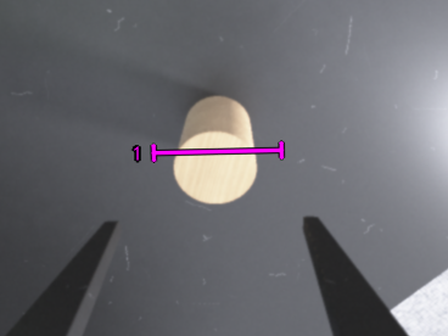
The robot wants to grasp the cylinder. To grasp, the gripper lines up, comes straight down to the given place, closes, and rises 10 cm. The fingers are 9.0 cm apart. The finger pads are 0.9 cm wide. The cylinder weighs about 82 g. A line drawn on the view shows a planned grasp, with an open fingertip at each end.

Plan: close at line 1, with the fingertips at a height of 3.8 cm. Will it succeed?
Yes
